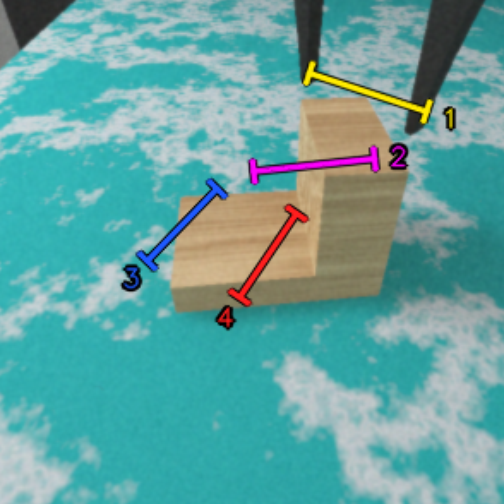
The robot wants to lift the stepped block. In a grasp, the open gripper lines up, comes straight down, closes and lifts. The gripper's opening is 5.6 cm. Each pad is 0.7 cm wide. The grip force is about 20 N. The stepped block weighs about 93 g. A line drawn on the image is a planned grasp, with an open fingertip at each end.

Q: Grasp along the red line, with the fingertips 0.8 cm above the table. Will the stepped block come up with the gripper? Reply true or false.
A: false
